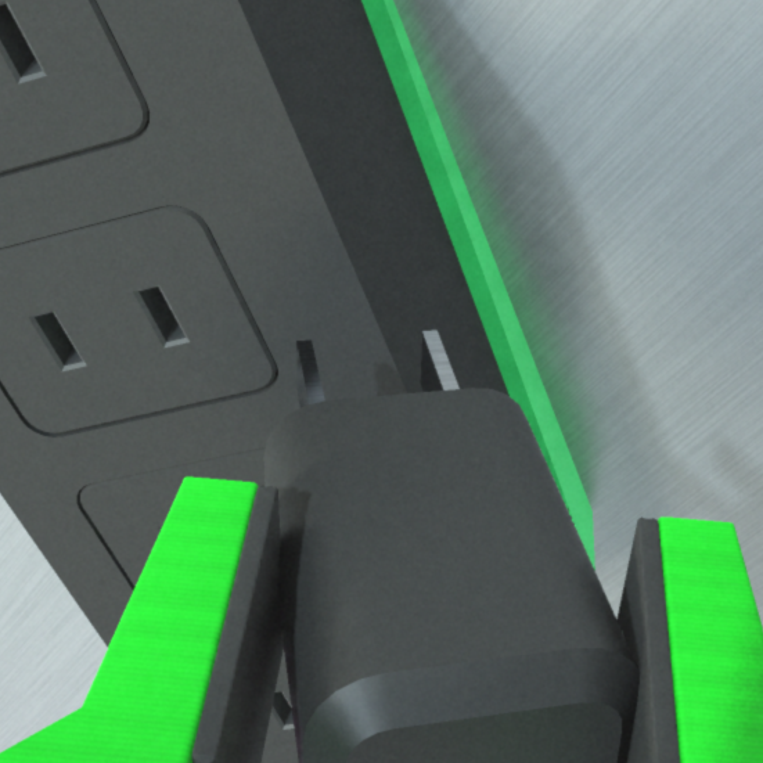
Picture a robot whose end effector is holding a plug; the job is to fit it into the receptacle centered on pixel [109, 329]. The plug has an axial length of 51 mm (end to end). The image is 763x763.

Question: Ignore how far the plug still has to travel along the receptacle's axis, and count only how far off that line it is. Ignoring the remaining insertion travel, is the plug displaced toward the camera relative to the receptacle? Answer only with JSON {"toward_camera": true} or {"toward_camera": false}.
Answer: {"toward_camera": true}
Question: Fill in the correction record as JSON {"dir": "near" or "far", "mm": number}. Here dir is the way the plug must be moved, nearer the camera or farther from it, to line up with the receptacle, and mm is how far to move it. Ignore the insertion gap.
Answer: {"dir": "far", "mm": 12.3}
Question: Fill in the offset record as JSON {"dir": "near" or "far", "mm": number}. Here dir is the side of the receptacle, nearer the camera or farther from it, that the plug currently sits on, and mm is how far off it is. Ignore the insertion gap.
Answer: {"dir": "near", "mm": 12.3}
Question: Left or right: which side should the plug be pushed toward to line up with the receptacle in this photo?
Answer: left
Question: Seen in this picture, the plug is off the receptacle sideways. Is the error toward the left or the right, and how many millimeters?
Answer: Toward the right, 26.6 mm
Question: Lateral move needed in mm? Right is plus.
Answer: -26.6 mm
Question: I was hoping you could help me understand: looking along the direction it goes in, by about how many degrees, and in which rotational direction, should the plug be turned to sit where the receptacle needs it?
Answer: 21° counterclockwise
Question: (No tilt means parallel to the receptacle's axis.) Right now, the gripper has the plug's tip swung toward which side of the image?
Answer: Left
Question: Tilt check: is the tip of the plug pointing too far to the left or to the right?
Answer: left
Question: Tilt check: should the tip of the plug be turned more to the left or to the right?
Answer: right
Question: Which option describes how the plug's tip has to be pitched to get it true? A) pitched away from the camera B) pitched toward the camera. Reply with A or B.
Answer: B
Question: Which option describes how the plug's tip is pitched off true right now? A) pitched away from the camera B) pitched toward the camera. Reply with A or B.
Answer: A
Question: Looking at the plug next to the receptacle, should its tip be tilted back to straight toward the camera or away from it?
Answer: Its tip should be tilted back toward the camera.
